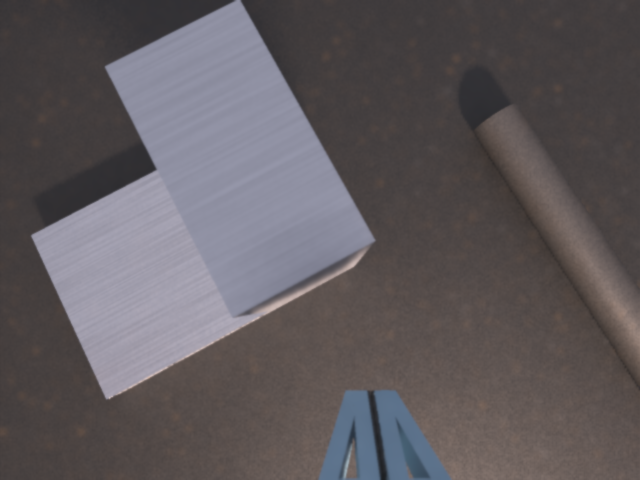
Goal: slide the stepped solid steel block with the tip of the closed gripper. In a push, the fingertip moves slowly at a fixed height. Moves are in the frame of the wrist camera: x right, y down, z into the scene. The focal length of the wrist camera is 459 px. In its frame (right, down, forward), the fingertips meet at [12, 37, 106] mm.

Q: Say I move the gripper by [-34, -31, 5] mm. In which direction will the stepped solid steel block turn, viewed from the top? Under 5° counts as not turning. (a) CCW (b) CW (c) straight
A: b
